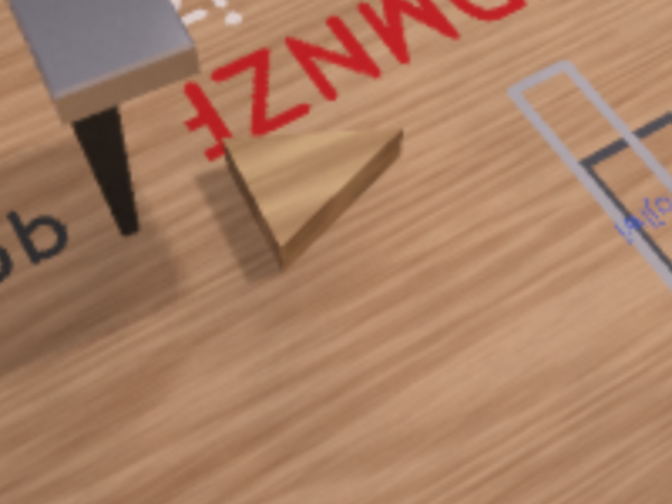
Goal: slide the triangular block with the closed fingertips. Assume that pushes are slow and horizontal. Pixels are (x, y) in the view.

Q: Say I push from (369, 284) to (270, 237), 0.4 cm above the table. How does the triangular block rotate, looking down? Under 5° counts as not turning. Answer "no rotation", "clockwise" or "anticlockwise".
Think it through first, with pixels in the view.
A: In the view, it goes mostly left.
The center of mass is at (303, 183). Projected to the push's height, it's at (303, 189).
The push's line passes below the center of mass.
Pushing left, below the center of mass, turns it clockwise.
Answer: clockwise
